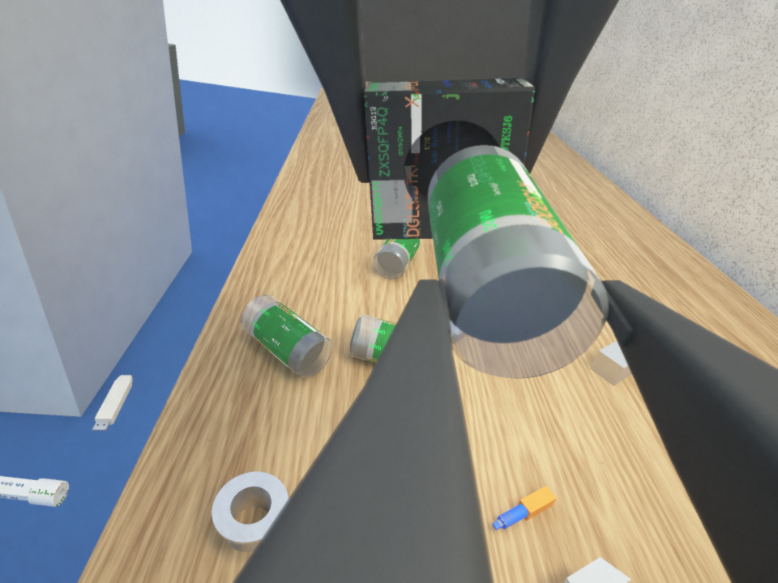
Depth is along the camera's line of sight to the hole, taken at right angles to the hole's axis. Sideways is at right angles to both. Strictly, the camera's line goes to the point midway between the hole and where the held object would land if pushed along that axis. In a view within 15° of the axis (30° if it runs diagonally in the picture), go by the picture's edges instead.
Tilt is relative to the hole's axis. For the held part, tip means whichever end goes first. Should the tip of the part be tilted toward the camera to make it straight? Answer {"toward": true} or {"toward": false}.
{"toward": false}
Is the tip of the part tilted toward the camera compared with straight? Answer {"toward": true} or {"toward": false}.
{"toward": true}
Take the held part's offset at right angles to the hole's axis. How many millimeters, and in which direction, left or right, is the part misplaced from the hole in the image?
6.2 mm, right
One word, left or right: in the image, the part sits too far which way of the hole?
right
